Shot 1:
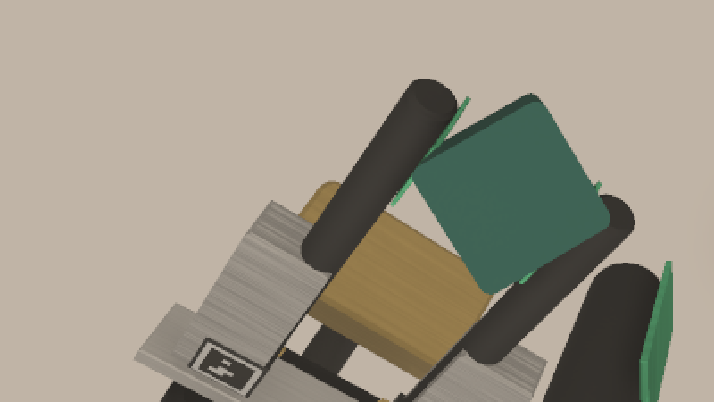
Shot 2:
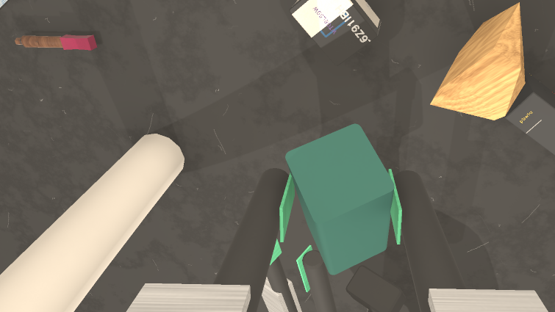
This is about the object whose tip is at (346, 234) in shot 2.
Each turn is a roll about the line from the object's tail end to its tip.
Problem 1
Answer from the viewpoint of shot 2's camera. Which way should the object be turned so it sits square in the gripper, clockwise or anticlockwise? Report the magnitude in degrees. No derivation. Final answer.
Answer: Clockwise, 26°
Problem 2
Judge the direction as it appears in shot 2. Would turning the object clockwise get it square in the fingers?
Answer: Yes
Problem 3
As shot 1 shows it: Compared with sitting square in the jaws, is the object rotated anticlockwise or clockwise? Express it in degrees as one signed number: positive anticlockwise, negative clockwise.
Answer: -26
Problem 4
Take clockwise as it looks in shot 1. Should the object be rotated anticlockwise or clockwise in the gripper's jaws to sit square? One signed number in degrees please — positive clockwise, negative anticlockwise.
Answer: -26
